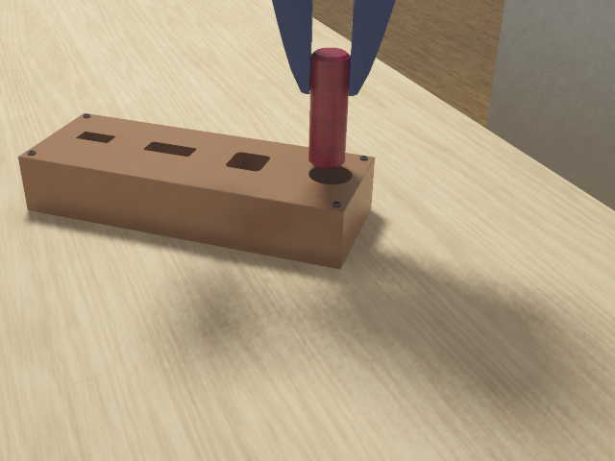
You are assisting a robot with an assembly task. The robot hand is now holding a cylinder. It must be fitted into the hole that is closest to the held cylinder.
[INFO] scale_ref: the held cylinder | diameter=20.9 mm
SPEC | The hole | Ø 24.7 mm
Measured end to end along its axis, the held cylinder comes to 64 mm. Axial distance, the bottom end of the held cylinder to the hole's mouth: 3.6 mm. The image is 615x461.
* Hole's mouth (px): (330, 174)
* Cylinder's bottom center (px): (326, 162)
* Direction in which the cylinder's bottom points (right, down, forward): [-0.02, 0.86, 0.51]
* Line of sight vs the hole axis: 64 deg
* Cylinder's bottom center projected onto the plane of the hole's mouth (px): (326, 168)
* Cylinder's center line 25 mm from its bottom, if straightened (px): (328, 121)
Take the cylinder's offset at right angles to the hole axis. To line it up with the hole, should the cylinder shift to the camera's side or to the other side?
the camera's side
